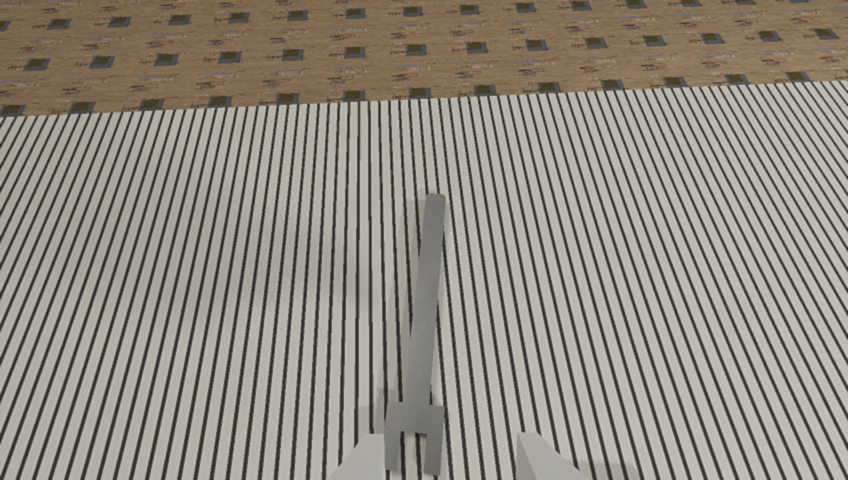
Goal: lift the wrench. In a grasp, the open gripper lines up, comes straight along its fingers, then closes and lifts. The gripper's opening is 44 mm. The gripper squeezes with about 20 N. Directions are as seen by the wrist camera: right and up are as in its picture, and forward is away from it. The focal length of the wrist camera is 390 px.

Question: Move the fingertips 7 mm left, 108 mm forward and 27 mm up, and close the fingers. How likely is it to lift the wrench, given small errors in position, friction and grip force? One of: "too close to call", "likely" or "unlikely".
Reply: unlikely
